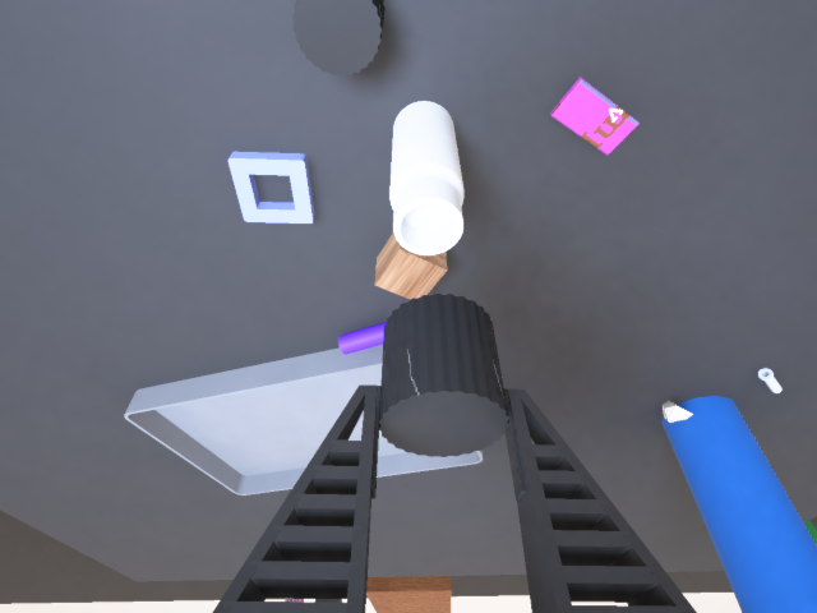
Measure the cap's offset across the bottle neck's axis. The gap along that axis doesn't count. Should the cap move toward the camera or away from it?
toward
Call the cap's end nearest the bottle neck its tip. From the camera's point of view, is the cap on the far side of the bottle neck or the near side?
The far side
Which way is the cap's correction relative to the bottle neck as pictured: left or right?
Left
